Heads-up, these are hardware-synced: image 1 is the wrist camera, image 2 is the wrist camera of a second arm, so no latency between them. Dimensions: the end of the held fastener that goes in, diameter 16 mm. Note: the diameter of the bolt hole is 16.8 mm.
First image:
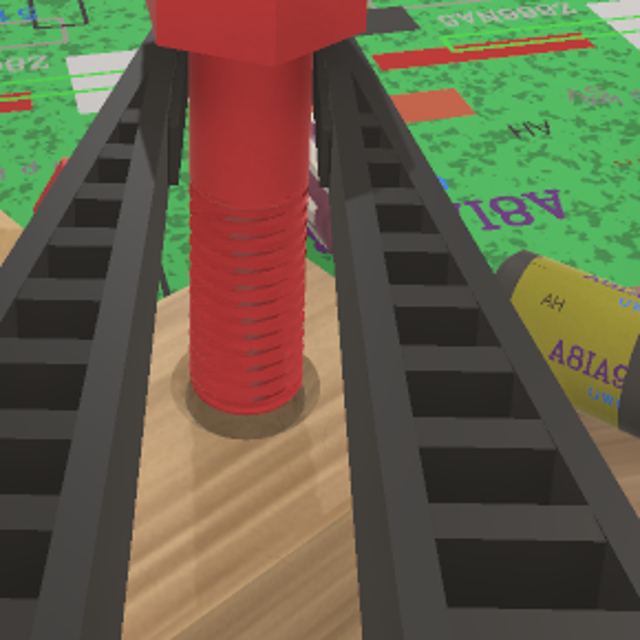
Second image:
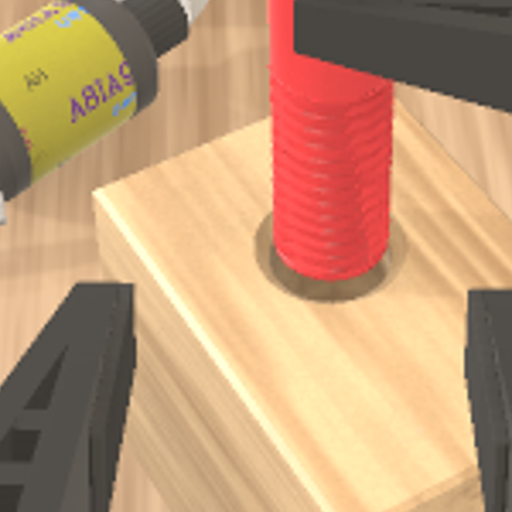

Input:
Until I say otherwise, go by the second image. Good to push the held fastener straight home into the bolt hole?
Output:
Yes. It's lined up and straight, so slide it straight in.
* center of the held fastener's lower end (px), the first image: (245, 377)
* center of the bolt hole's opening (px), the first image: (245, 383)
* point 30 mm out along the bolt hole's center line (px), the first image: (248, 199)
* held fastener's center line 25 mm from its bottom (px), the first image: (248, 224)
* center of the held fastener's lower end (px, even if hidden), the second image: (331, 239)
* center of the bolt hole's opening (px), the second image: (330, 245)
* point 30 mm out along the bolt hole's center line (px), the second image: (331, 83)
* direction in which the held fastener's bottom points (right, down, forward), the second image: [0.01, 0.72, 0.69]
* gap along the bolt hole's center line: 1.2 mm
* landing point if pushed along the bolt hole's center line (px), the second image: (331, 245)
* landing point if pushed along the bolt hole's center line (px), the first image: (245, 383)
